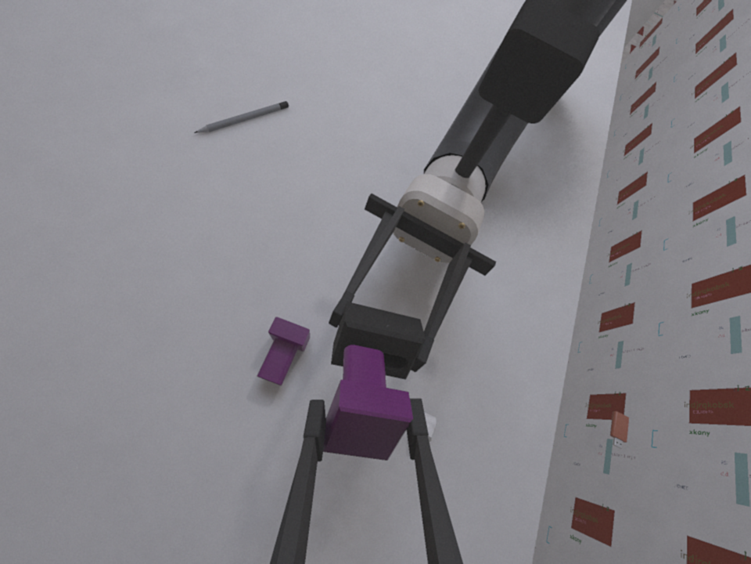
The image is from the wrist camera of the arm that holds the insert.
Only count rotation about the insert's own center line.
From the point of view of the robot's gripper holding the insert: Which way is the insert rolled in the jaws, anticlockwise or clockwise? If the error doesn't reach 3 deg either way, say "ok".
clockwise
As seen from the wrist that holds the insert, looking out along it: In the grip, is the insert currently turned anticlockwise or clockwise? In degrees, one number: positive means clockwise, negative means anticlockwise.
17
